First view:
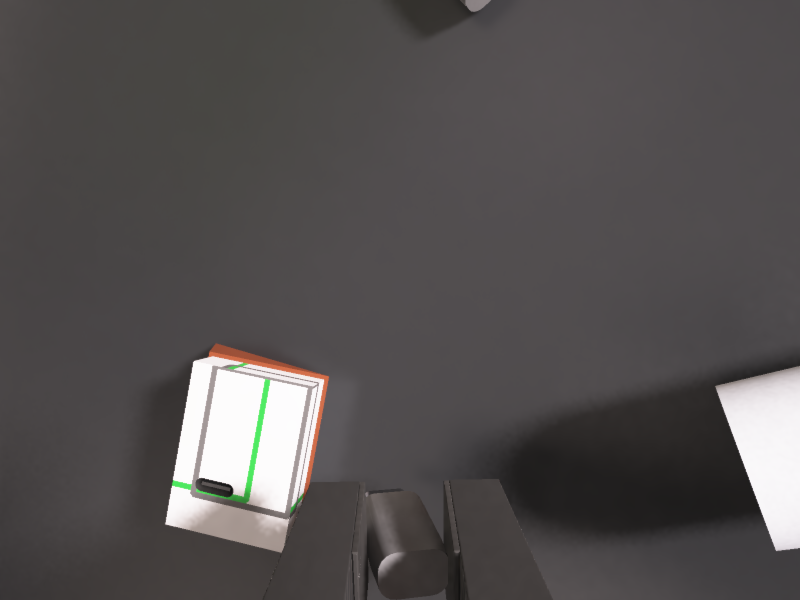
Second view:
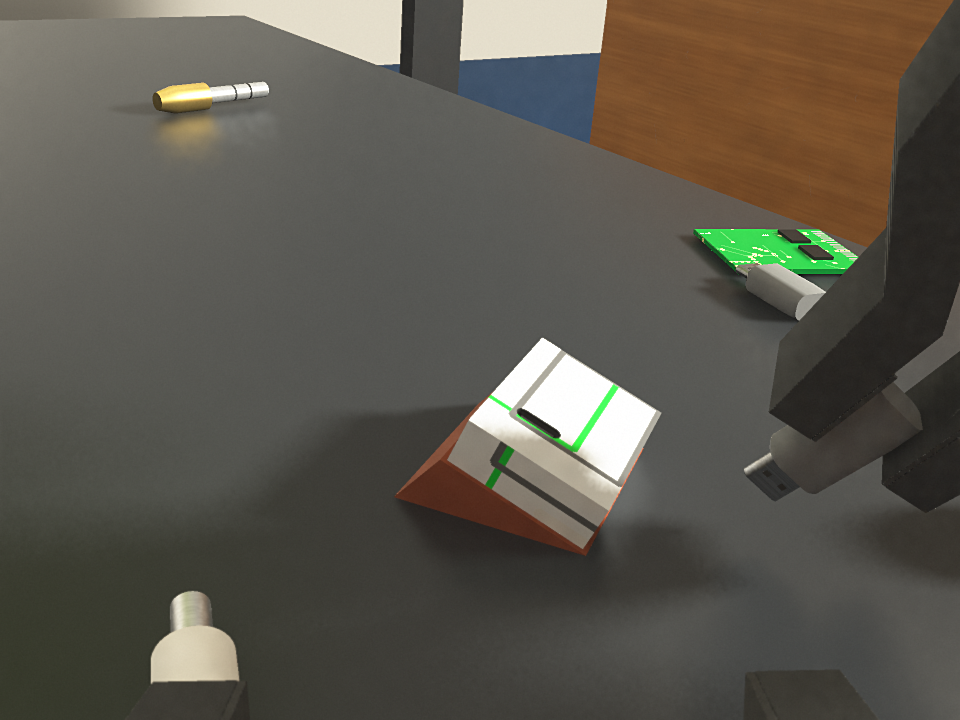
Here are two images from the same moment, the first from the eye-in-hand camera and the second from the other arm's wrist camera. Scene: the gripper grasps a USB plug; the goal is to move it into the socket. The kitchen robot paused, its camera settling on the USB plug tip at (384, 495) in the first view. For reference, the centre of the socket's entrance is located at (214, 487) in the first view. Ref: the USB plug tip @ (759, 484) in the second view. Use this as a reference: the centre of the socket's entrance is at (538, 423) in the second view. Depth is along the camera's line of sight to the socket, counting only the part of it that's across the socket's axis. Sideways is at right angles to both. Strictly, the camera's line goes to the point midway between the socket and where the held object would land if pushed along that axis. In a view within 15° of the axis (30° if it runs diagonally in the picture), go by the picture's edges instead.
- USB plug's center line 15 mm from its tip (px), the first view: (398, 532)
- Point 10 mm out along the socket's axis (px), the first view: (192, 504)
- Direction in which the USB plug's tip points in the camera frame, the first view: [-0.19, -0.10, 0.98]
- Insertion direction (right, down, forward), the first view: [0.12, -0.02, 0.99]
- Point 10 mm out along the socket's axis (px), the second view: (564, 380)
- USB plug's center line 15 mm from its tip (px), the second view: (831, 441)
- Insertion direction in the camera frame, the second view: [-0.40, 0.75, 0.53]
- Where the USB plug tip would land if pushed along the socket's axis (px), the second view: (736, 514)
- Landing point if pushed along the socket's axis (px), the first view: (389, 482)
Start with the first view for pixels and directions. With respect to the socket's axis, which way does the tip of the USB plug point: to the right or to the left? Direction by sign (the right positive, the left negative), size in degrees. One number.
-17
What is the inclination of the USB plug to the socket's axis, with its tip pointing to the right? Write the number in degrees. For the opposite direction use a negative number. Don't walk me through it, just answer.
-17
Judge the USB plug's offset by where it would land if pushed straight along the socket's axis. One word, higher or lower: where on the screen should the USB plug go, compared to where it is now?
lower
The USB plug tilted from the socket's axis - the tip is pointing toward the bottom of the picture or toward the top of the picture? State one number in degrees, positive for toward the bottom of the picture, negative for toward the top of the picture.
-5
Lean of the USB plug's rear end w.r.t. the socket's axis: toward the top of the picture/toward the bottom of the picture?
Down
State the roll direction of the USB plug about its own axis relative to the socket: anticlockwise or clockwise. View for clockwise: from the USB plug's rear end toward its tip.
Anticlockwise
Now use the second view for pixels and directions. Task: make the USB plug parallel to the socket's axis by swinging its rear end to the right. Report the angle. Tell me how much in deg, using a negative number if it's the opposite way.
-18
